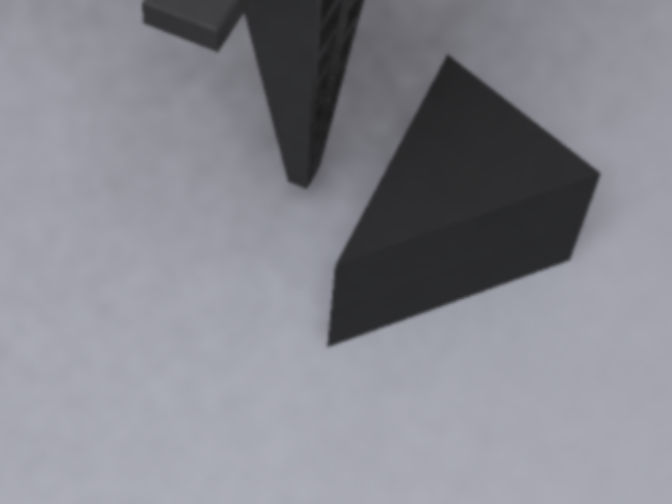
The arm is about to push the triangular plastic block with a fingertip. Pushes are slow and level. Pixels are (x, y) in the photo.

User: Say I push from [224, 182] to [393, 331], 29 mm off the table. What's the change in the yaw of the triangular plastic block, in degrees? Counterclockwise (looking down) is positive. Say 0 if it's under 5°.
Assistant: 25
